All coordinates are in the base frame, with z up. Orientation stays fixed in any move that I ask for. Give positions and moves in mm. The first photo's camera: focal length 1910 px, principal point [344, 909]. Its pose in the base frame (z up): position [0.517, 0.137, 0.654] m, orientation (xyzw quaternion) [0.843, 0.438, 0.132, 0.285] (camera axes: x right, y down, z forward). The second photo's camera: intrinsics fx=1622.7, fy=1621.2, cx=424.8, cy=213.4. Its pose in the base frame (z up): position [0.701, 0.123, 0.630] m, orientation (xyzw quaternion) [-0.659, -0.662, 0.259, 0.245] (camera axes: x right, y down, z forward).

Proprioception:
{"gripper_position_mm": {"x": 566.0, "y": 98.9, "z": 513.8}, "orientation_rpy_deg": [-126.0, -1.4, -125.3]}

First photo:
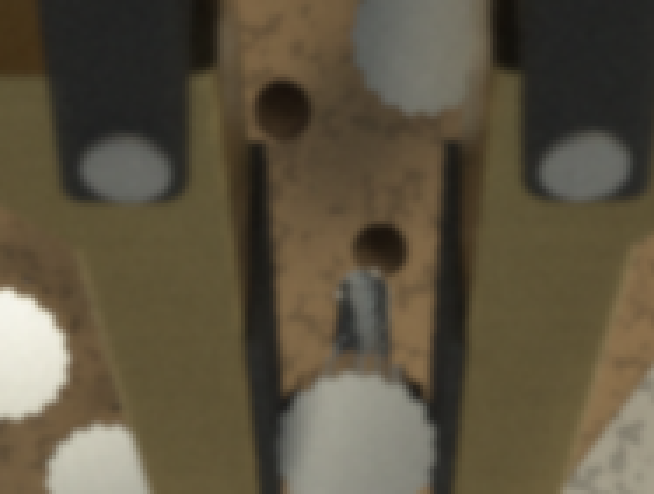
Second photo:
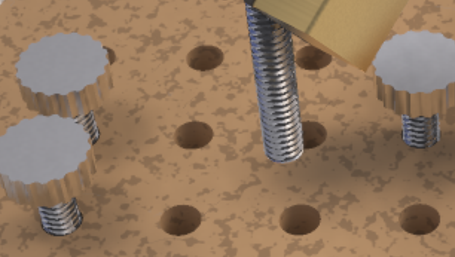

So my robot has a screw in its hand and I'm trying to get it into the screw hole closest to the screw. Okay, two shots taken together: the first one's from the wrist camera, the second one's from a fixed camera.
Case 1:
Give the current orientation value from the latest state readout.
[-126.0, -1.4, -125.3]
